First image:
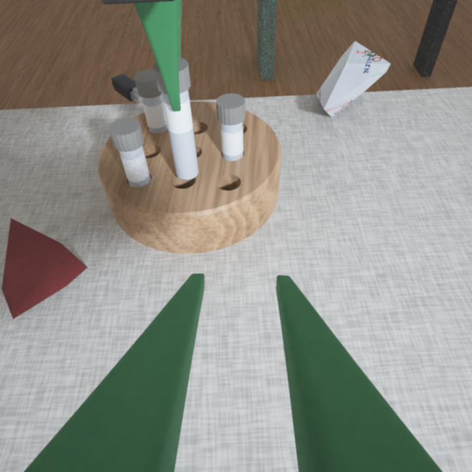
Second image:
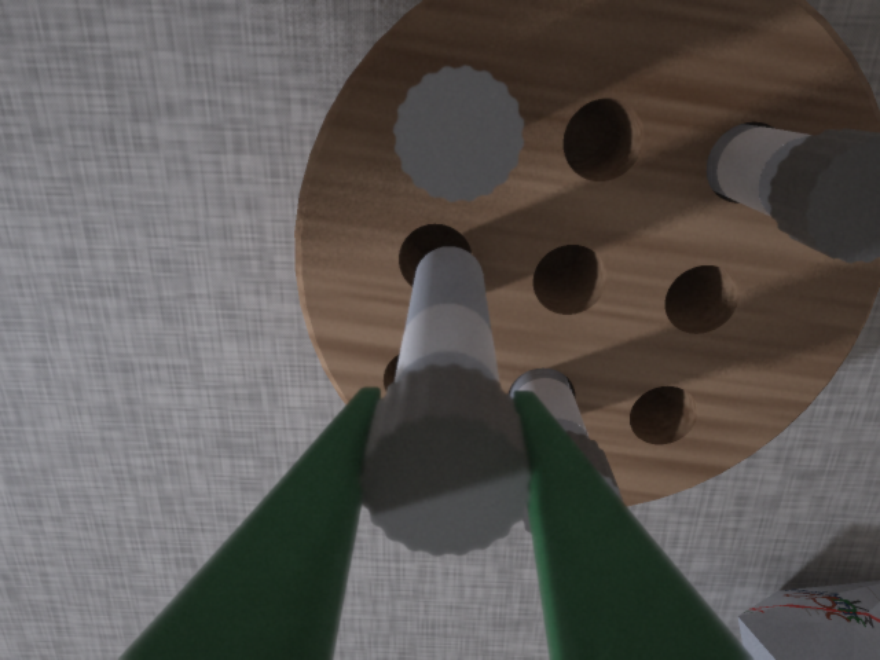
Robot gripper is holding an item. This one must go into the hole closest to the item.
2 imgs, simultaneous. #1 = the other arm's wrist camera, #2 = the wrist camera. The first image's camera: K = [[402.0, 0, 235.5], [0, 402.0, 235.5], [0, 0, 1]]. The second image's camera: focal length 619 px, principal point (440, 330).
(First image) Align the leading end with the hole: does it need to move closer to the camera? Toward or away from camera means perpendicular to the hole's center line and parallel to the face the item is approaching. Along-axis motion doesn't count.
yes
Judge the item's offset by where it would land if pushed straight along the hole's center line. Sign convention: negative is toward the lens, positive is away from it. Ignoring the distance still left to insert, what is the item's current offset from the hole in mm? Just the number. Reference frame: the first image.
2.5
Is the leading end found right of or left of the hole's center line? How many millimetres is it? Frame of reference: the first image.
right, 3.2 mm
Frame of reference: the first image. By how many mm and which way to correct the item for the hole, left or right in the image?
3.2 mm left
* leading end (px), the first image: (187, 173)
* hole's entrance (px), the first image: (183, 180)
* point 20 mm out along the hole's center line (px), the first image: (179, 154)
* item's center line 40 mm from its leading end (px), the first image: (178, 117)
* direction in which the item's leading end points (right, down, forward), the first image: [0.03, 0.65, 0.76]
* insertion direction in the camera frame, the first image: [0.03, 0.65, 0.76]
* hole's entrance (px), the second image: (435, 260)
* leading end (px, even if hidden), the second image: (449, 278)
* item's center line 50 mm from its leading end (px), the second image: (446, 395)
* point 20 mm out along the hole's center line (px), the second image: (432, 291)
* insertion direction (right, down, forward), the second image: [0.02, -0.38, 0.92]
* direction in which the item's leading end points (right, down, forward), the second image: [0.02, -0.38, 0.92]
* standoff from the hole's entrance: 3.1 mm
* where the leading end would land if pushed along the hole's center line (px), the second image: (449, 273)
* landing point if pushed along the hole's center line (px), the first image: (188, 177)
